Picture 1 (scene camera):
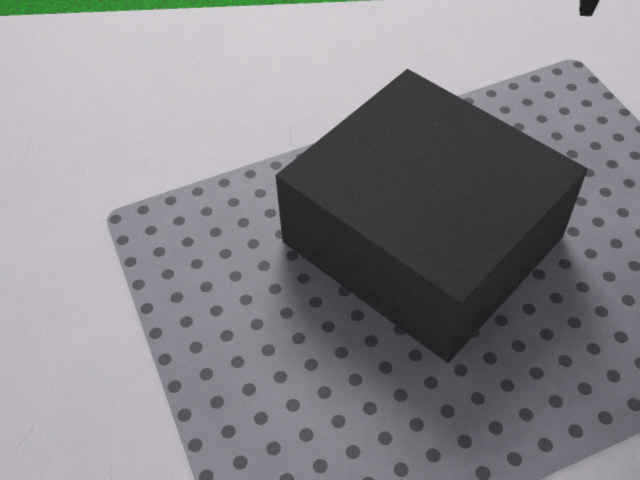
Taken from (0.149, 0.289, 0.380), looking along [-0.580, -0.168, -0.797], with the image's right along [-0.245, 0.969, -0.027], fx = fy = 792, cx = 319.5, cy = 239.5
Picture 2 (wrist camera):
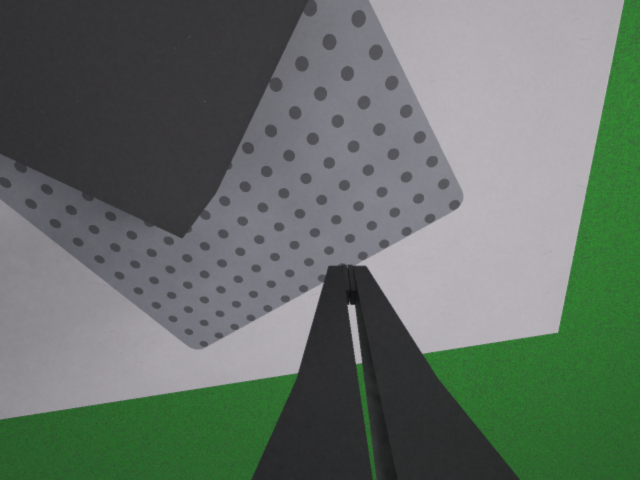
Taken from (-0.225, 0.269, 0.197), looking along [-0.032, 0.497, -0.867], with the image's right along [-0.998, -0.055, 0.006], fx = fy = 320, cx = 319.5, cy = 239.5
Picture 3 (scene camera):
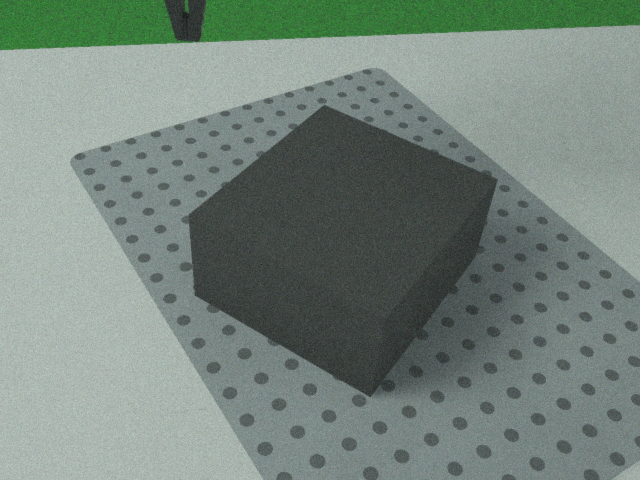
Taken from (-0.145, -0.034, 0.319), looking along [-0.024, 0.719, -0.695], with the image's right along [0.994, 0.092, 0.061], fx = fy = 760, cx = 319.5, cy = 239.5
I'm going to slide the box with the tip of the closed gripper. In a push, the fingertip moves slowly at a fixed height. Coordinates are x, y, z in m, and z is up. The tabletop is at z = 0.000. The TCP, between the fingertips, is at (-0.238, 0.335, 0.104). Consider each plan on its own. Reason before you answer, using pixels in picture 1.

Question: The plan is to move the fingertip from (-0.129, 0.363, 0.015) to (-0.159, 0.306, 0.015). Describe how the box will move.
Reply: Center of mass: (426, 207)
Path: (589, 270) to (493, 211)
Looking along the push, its line passes 0.034 m right of the center of mass.
Pushing on the right turns it counterclockwise.
Answer: It slides, and turns counterclockwise by about 25° (seen from above).

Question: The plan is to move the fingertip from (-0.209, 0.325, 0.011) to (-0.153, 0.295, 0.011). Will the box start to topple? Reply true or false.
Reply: Center of mass: (426, 207)
Path: (531, 160) to (471, 220)
The push is 0.011 m up, and the edge of the base is 0.058 m past the center of mass.
Tipping takes table friction over about 5.3, and most tables have less.
Answer: false

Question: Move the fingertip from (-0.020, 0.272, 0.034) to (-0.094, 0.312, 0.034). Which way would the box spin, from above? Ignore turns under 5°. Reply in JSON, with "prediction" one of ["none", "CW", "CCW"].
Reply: Center of mass: (426, 207)
Path: (391, 396) to (494, 285)
Looking along the push, its line passes 0.060 m right of the center of mass.
Pushing on the right turns it counterclockwise.
Answer: {"prediction": "CCW"}

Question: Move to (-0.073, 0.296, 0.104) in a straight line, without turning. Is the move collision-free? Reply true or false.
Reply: Path of the gripper's tip: (585, 9) to (476, 228)
Height above the table: 0.104 m to 0.104 m
Nothing is in the way.
Answer: true

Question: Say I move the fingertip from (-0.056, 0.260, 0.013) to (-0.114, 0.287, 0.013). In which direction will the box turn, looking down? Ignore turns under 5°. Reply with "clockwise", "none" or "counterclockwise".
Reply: Center of mass: (426, 207)
Path: (379, 347) to (448, 269)
Looking along the push, its line passes 0.028 m right of the center of mass.
Pushing on the right turns it counterclockwise.
Answer: counterclockwise

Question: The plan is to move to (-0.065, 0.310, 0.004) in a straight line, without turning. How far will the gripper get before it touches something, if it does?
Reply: Path of the gripper's tip: (585, 9) to (476, 359)
Height above the table: 0.104 m to 0.004 m
After 0.089 m, a finger hits the box at (532, 159).
Answer: About 0.089 m
